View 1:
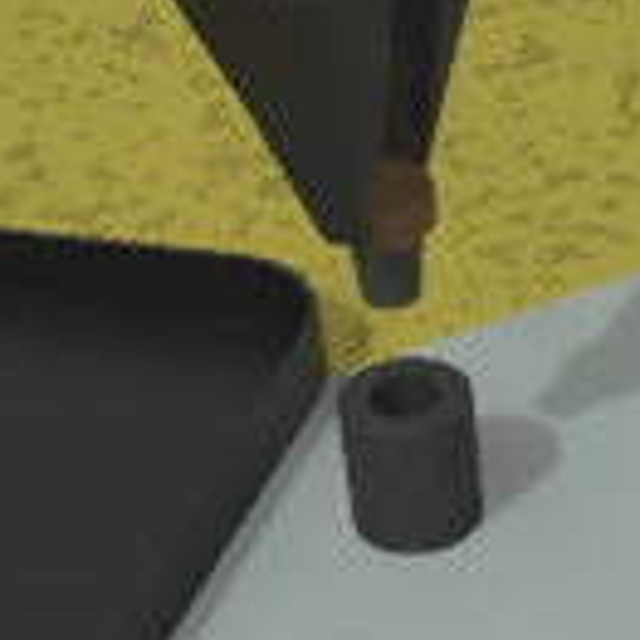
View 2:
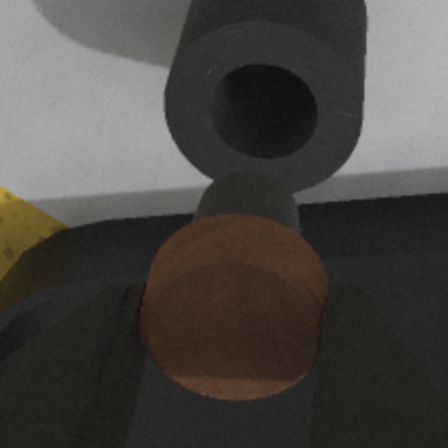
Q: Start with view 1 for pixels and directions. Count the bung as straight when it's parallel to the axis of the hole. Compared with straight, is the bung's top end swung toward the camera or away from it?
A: The top end is swung toward the camera.
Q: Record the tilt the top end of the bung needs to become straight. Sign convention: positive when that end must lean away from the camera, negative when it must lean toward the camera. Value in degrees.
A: 2.6°
